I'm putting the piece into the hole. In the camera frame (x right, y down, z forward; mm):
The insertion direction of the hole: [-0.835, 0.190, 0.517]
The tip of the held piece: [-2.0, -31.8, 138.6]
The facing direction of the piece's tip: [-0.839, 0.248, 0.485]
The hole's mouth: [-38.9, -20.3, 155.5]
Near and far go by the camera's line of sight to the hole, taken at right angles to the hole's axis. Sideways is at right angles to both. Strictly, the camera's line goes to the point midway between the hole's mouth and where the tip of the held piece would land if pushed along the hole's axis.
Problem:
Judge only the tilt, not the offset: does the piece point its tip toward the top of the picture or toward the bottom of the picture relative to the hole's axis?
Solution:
Down
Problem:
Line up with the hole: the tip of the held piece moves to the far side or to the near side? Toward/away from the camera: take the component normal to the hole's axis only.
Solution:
Near side
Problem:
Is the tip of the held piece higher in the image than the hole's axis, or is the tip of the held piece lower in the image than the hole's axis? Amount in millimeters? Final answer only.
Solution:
Higher, 2 mm
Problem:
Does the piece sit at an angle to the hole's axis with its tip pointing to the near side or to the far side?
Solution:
Near side
